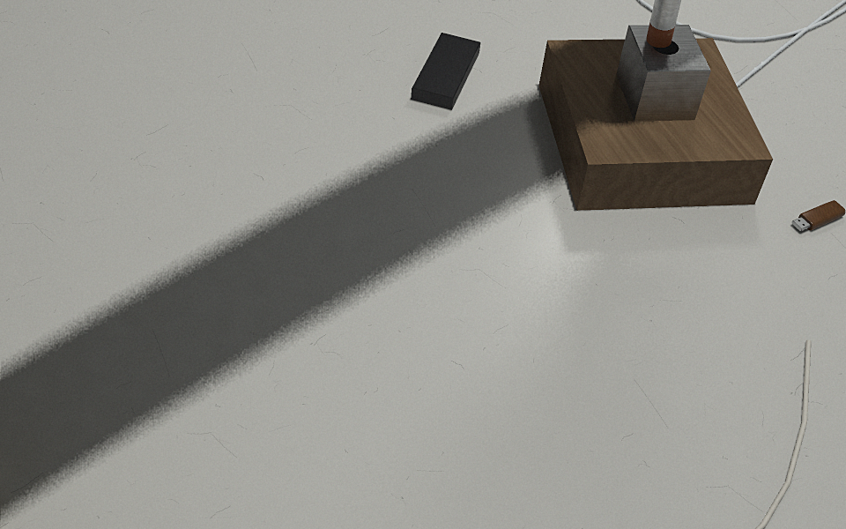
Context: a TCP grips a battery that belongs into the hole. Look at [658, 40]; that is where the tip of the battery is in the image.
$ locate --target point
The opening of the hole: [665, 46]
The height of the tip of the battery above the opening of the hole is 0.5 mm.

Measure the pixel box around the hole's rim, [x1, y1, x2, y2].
[652, 38, 678, 54]

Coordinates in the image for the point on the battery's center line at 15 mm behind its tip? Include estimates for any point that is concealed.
[663, 18]

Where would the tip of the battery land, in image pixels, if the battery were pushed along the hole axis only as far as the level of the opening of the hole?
[658, 41]

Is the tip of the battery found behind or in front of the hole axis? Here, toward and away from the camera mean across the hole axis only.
behind

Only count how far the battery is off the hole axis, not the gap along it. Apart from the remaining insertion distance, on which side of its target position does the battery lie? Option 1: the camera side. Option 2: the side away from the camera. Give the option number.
2

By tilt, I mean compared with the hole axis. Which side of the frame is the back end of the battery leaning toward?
Left
